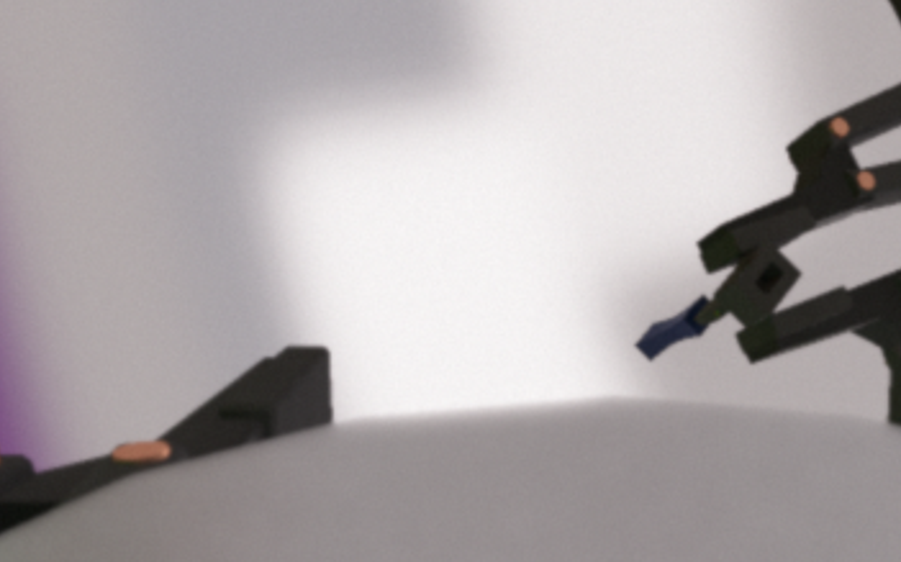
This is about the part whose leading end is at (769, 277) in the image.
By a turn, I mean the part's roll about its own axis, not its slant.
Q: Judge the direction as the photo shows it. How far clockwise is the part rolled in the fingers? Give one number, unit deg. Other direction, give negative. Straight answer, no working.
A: -26

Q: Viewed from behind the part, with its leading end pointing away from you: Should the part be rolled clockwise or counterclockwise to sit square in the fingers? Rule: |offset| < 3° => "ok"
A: counterclockwise

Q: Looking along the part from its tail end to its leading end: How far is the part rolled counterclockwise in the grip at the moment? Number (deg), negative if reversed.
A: -26

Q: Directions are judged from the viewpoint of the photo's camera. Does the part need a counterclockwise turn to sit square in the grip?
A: no
